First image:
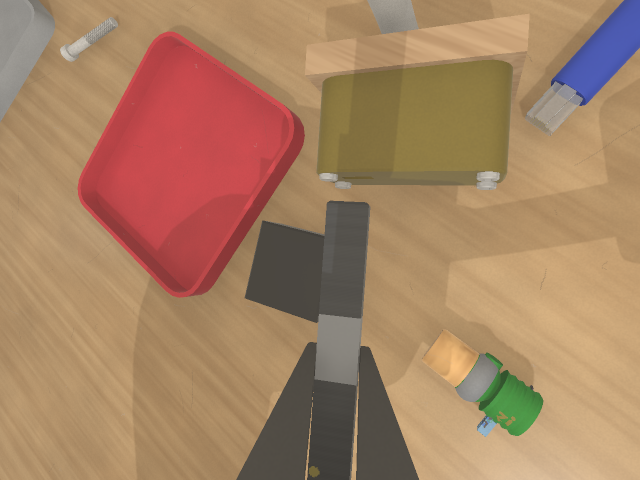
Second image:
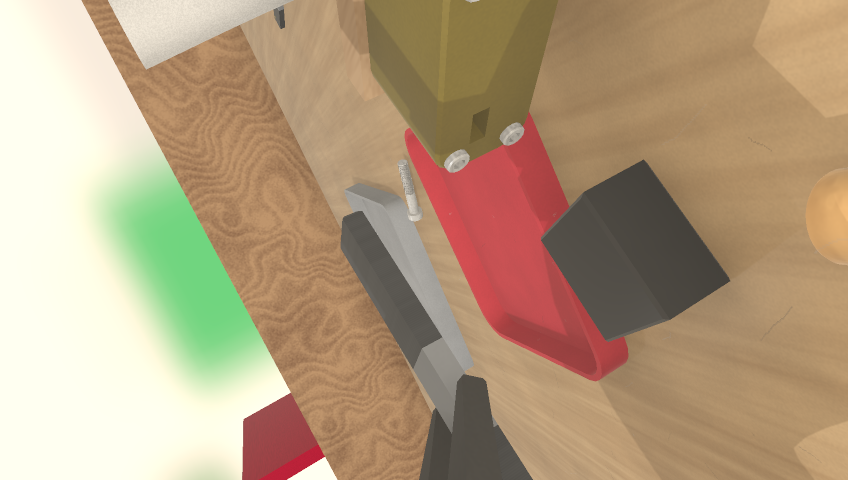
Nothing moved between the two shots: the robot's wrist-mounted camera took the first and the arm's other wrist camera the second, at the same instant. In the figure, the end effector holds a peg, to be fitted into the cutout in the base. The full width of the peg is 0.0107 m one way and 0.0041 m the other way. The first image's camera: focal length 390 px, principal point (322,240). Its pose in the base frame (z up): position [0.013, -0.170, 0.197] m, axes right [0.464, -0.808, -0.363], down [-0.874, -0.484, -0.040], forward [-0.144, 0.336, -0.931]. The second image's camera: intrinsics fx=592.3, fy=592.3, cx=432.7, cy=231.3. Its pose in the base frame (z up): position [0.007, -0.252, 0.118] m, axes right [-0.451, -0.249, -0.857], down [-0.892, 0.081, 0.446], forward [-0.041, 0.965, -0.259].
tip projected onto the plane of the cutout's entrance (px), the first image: (352,148)
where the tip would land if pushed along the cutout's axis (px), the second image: (317,174)
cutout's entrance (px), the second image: (479,126)
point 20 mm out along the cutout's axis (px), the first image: (354,233)
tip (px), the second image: (349,227)
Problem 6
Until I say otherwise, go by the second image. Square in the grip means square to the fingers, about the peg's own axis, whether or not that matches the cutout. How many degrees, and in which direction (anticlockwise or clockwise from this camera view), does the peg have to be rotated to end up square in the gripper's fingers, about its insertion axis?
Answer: 9°, clockwise
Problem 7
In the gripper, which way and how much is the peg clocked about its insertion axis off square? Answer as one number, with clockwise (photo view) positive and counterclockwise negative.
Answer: -9°
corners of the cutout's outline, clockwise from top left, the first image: (341,176), (371,176), (374,179), (345,179)
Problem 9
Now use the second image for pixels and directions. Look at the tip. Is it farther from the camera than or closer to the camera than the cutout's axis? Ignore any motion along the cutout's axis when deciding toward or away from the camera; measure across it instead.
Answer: closer
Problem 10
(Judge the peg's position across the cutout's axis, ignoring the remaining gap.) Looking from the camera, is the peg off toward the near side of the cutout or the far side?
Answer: Near side
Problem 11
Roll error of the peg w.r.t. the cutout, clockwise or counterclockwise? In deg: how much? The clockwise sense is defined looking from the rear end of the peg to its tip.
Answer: 9° clockwise
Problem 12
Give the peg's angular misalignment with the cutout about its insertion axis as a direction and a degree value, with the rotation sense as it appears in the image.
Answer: clockwise 9 deg
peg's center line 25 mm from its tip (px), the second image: (415,335)
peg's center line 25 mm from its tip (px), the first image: (342,299)
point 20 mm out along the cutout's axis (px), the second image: (528,189)
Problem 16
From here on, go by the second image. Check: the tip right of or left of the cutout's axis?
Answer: left
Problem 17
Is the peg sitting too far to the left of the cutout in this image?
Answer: Yes
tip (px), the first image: (349,202)
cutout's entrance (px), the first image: (357,177)
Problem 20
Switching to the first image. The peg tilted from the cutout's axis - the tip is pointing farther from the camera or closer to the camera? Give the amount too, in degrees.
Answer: 1° closer
